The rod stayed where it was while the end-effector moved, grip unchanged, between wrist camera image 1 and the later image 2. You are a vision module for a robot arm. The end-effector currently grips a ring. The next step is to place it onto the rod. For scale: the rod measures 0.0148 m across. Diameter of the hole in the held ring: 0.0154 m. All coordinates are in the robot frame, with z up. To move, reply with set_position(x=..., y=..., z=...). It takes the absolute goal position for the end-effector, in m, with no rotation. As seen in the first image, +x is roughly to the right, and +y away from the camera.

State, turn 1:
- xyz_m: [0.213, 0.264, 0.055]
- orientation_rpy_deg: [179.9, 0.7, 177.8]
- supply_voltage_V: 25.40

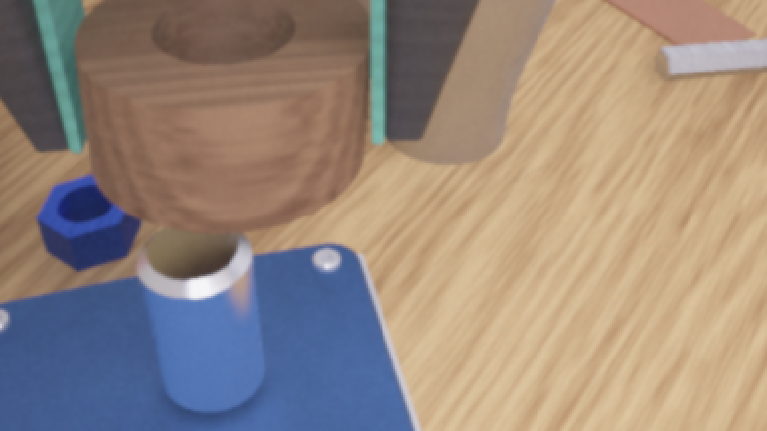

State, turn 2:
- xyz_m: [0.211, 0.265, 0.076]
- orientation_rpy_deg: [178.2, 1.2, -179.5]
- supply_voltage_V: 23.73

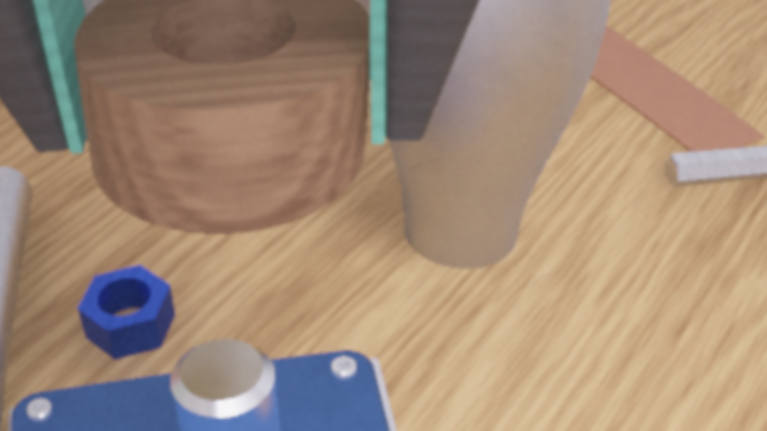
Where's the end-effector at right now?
[0.211, 0.265, 0.076]

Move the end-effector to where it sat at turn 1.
set_position(x=0.213, y=0.264, z=0.055)
